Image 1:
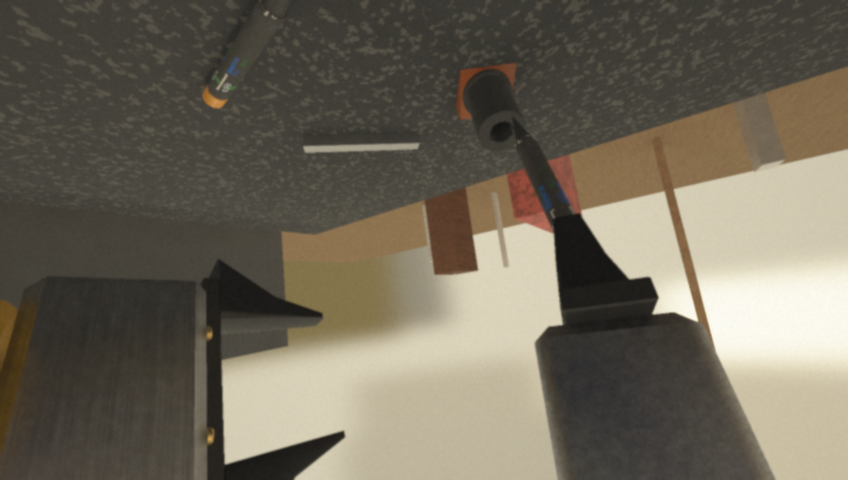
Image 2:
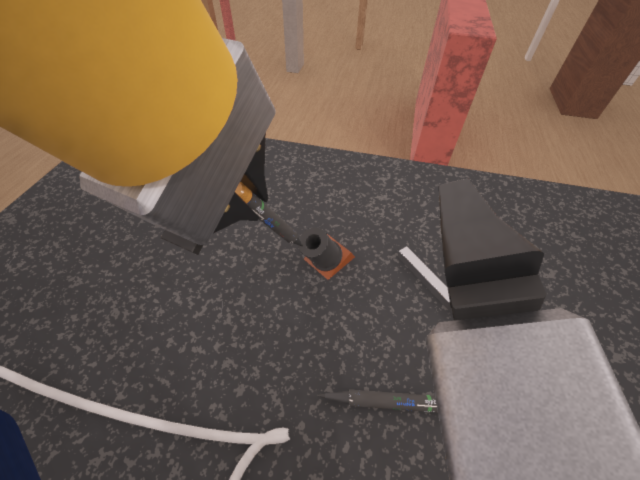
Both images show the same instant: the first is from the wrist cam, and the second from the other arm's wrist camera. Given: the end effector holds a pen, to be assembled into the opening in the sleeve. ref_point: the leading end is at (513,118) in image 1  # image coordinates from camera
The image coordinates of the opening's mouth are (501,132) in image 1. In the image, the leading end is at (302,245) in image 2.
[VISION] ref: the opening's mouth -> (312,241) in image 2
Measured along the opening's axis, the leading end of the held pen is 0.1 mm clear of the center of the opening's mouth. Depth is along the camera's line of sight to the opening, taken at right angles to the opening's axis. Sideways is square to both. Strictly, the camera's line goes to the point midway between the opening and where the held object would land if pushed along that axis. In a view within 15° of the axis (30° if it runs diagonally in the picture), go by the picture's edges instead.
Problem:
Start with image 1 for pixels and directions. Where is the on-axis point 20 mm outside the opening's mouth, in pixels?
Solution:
(510,155)

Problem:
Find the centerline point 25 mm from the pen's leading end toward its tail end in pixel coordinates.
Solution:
(527,146)

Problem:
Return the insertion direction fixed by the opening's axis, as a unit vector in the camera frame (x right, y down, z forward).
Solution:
[-0.10, -0.80, 0.59]

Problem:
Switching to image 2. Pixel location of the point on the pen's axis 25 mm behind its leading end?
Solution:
(290,235)

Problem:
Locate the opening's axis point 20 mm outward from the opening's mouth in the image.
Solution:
(304,233)

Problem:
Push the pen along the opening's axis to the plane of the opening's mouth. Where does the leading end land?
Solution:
(302,245)

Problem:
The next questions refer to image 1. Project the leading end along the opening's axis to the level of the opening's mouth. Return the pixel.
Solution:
(513,118)

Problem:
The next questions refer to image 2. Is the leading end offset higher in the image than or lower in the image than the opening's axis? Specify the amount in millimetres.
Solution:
2.5 mm lower

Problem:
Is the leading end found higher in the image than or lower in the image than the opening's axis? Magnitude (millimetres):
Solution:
2.5 mm lower

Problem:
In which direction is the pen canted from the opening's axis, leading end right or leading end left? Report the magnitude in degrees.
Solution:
1° right

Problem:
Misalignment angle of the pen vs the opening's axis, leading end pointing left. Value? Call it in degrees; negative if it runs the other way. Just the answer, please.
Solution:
-1

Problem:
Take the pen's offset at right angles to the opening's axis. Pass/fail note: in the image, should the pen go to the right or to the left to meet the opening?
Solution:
To the right

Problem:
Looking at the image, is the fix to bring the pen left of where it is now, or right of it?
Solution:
The fix is to bring it right.

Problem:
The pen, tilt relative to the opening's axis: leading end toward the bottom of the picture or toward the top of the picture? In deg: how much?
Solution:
0°
